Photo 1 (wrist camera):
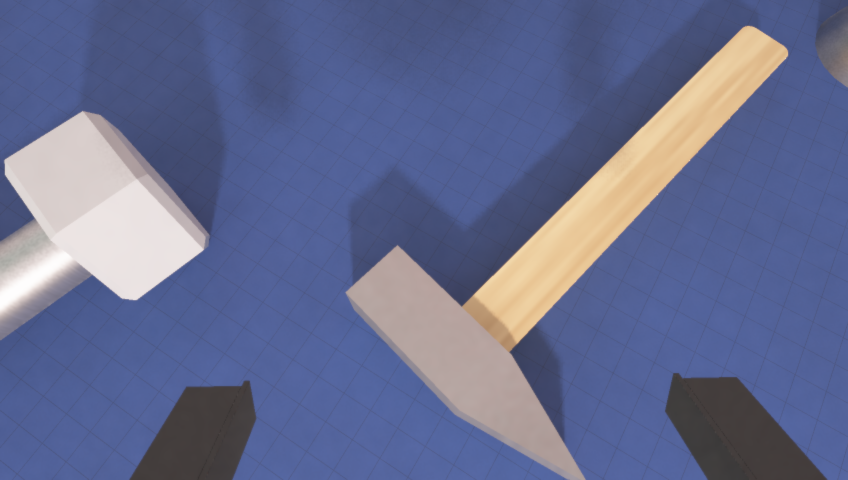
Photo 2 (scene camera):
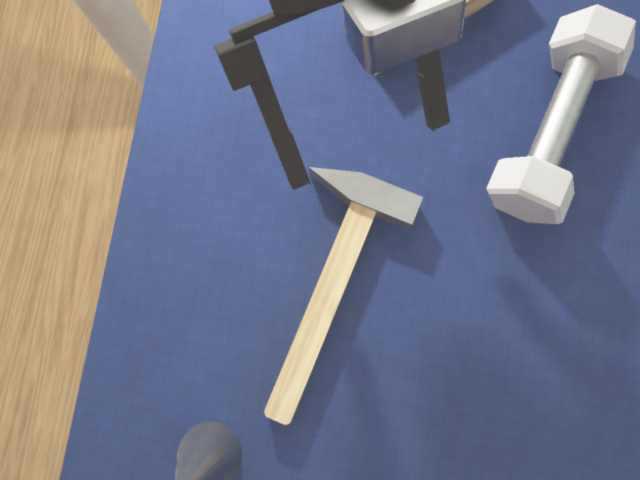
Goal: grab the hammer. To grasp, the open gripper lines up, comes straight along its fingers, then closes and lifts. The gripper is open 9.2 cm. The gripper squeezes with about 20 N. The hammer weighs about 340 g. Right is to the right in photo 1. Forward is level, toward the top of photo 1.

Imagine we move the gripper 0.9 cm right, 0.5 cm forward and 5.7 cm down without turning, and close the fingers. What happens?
It's held firmly, and lifts cleanly.
